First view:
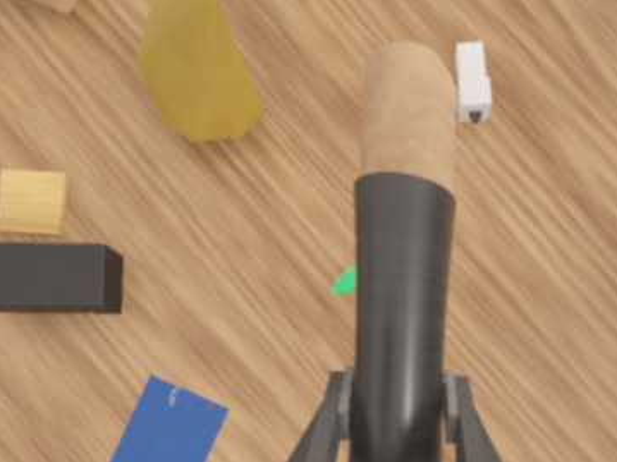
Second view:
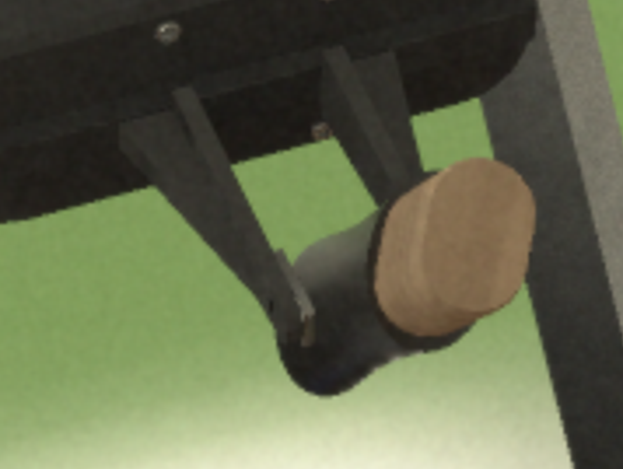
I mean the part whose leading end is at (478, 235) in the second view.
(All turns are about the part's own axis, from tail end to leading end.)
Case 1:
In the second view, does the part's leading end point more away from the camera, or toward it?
Toward

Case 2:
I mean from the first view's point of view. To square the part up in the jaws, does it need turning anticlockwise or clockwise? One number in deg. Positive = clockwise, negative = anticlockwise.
27

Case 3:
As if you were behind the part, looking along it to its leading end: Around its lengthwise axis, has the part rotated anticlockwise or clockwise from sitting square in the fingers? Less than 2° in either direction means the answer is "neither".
Anticlockwise

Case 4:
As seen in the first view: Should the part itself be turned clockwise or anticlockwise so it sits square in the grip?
Clockwise
